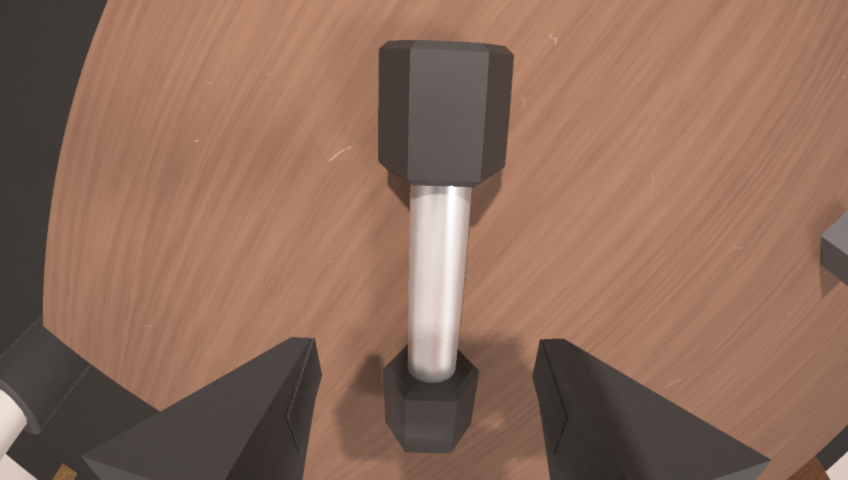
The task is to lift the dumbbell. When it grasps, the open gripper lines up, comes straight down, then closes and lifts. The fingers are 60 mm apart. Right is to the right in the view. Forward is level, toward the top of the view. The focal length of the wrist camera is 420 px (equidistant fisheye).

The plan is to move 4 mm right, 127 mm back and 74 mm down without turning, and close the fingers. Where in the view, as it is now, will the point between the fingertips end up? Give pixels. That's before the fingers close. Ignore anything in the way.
(433, 432)

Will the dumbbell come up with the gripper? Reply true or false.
false

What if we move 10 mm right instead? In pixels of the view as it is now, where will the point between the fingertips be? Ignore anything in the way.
(463, 360)

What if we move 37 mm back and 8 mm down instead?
(426, 422)
